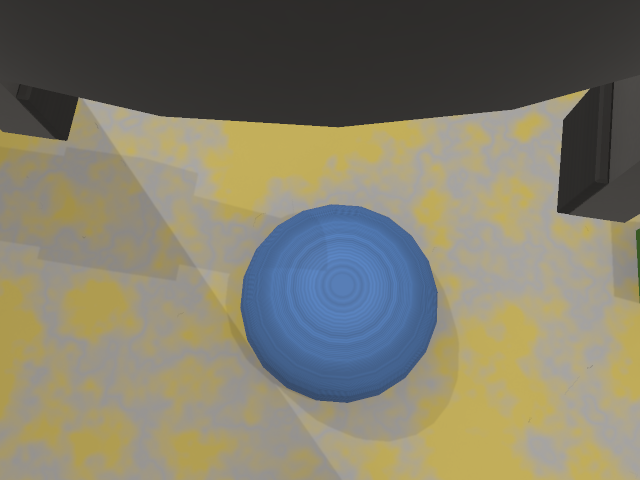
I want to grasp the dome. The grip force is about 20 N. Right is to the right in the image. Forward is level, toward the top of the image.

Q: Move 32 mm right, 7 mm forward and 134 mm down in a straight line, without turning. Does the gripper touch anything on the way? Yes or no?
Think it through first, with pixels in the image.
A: Path of the gripper's tip: (316, 130) to (399, 251)
Height above the table: 133 mm to -1 mm
After 120 mm, a finger hits the dome at (262, 248).
Answer: Yes
